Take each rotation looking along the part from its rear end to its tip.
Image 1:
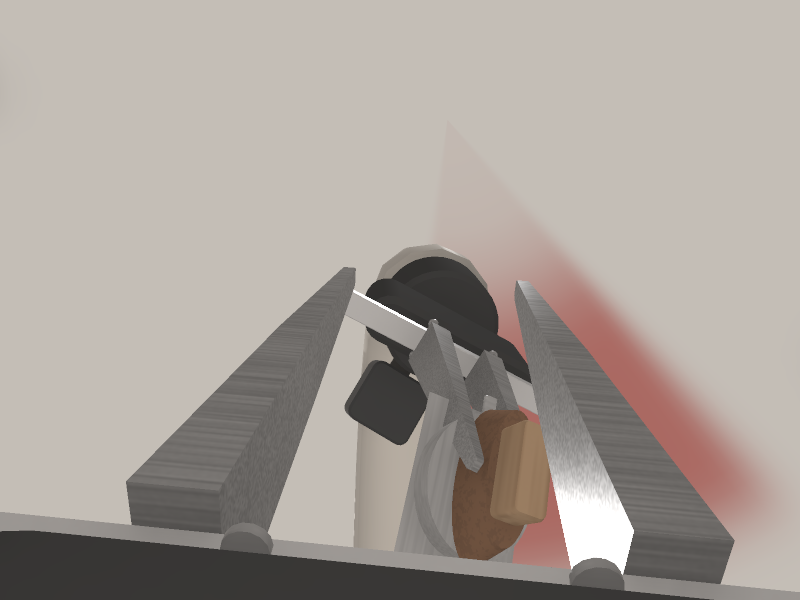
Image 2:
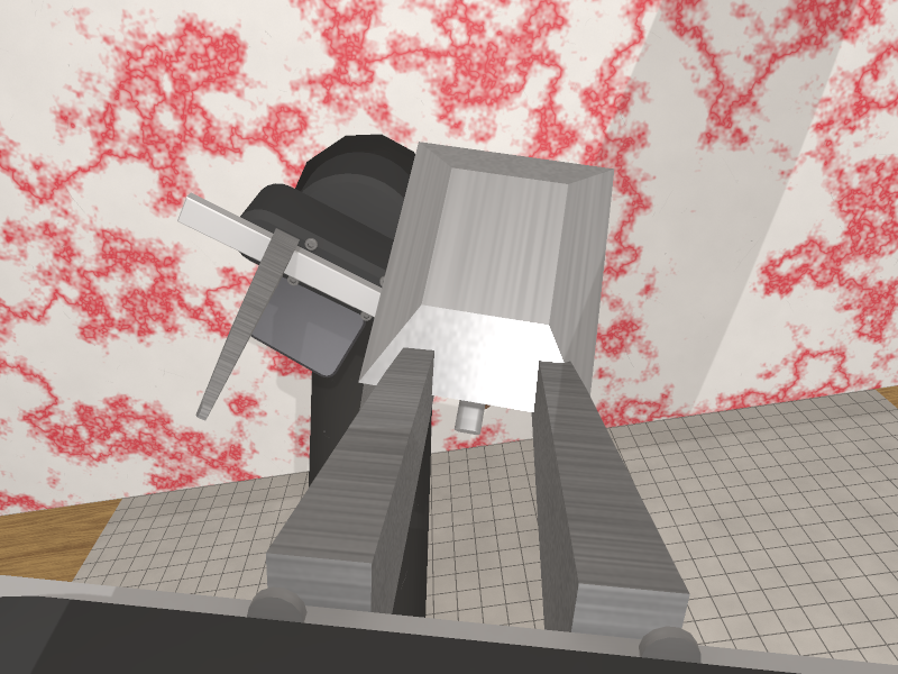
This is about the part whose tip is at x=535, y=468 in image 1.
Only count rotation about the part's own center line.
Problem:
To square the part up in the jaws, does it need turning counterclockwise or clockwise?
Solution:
Counterclockwise
